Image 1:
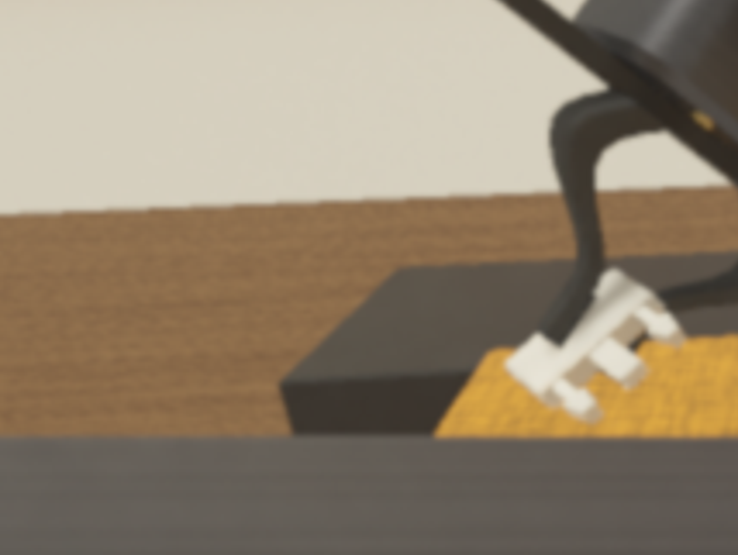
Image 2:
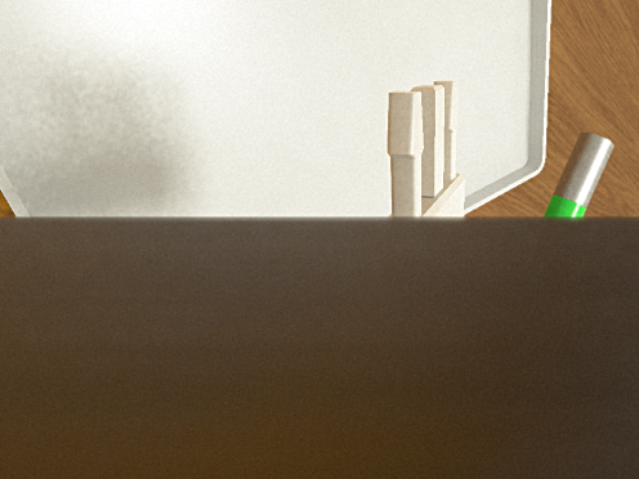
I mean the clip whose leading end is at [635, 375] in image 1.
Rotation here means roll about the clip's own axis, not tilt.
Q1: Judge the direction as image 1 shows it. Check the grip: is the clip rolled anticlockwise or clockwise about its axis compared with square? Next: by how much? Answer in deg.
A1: Clockwise, 15 degrees

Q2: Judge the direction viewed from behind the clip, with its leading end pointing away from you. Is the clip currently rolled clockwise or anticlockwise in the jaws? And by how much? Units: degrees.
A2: Anticlockwise, 15 degrees
